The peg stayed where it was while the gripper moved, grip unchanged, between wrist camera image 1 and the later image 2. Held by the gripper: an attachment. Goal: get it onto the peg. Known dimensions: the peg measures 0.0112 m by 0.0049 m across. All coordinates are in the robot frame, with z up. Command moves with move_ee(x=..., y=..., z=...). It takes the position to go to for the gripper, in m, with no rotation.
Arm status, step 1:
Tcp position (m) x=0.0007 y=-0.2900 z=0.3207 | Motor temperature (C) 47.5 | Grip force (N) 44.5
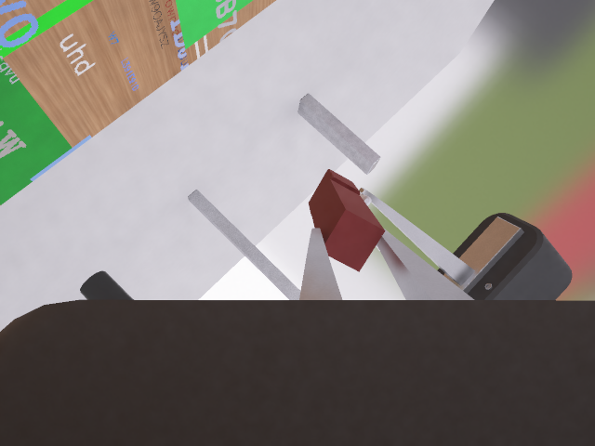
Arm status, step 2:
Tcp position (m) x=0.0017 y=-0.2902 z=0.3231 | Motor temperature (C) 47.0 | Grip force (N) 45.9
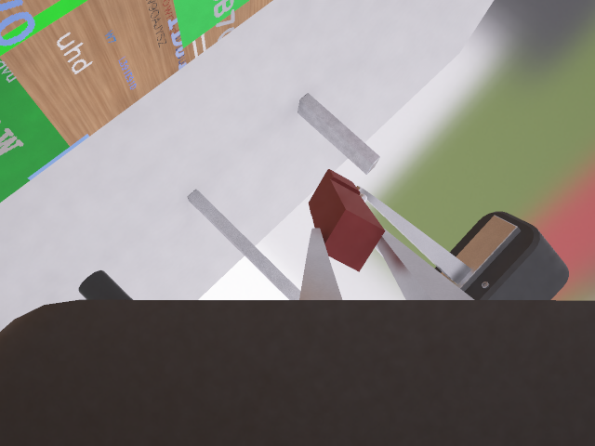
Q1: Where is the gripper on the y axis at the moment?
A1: -0.2902

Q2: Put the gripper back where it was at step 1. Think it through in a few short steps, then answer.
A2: Now at x=0.0017 y=-0.2902 z=0.3231
Move by x=-0.0010 y=0.0002 z=-0.0024
x: 0.0017 - 0.0010 = 0.0007
y: -0.2902 + 0.0002 = -0.2900
z: 0.3231 - 0.0024 = 0.3207
Final answer: move_ee(x=0.0007, y=-0.2900, z=0.3207)
